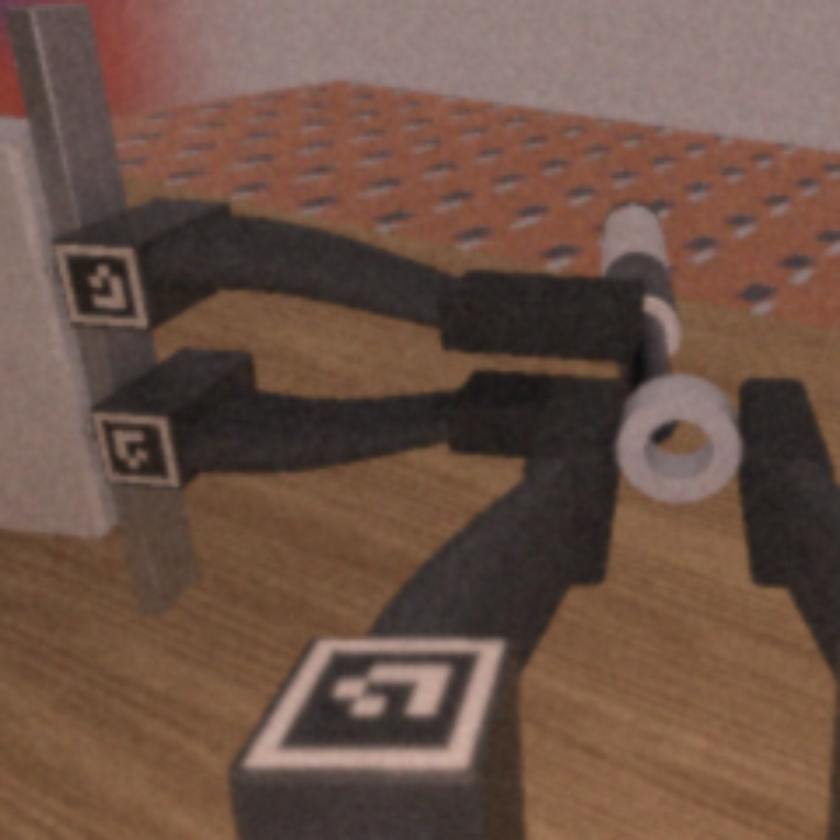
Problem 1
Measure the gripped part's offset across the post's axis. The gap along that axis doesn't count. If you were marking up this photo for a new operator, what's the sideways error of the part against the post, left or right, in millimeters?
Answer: Right, 5.1 mm
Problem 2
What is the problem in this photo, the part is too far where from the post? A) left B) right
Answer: B
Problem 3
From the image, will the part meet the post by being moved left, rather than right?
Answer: Yes
